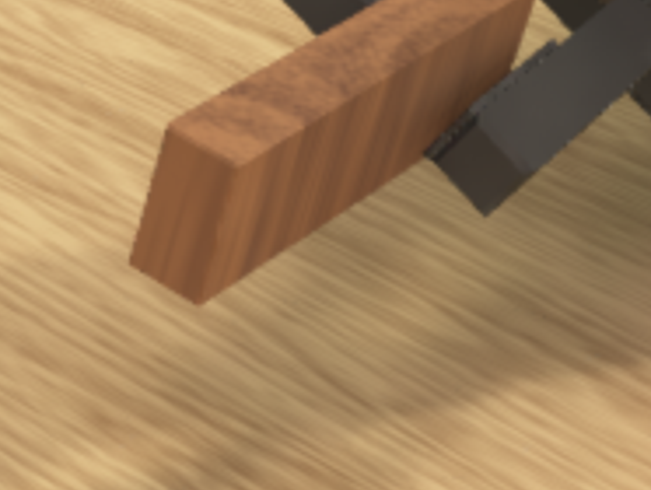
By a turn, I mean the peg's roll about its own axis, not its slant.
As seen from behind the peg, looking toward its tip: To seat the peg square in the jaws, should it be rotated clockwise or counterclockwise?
counterclockwise
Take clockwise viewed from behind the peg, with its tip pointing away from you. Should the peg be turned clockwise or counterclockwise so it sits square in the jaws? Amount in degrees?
23.4° counterclockwise
